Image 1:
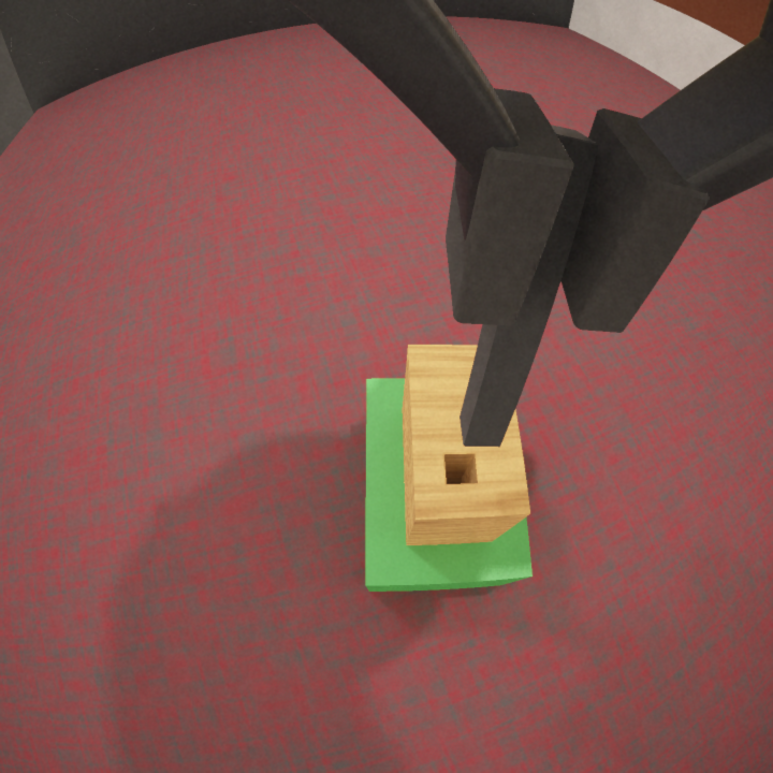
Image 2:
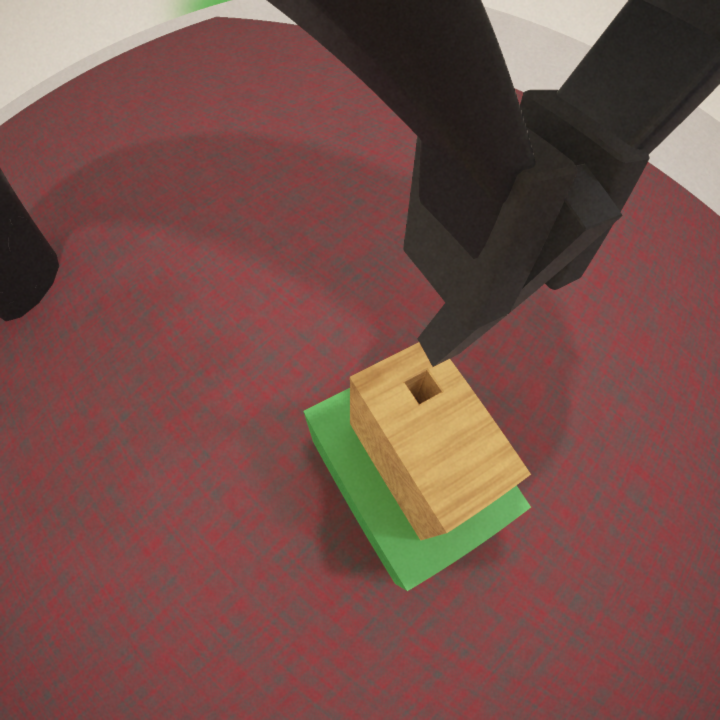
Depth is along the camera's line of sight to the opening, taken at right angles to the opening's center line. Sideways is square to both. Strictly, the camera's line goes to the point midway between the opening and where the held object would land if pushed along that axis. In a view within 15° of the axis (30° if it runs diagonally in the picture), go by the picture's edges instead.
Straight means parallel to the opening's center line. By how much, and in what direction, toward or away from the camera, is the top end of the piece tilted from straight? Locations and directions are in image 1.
13° away from the camera
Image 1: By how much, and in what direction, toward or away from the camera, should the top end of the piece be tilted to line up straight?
13° toward the camera
